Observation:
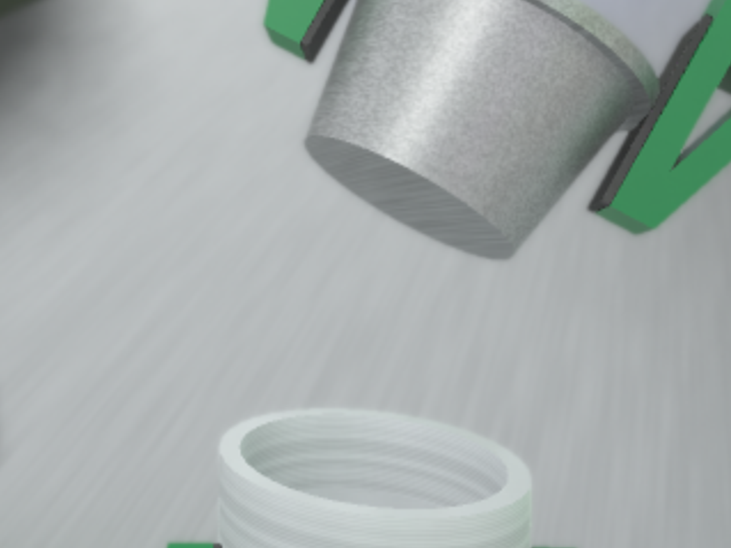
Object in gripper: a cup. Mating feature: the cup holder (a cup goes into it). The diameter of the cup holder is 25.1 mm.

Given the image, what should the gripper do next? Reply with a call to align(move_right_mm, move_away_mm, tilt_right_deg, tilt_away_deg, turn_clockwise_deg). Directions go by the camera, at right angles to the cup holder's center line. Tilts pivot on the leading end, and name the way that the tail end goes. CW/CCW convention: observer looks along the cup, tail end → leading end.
align(-2.7, -2.8, -27, -23, 0)
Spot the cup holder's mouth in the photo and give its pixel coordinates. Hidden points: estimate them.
(370, 456)
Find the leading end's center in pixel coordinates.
(404, 198)
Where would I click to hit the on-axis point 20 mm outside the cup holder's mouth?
(374, 251)
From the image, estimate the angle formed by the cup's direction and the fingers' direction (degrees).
8.5°
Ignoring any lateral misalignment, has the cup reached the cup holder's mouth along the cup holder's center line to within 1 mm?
No
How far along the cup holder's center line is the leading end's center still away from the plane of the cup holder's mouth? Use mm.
24.9 mm
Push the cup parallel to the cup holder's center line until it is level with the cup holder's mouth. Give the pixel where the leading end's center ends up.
(399, 450)
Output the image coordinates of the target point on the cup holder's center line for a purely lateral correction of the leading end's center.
(375, 200)
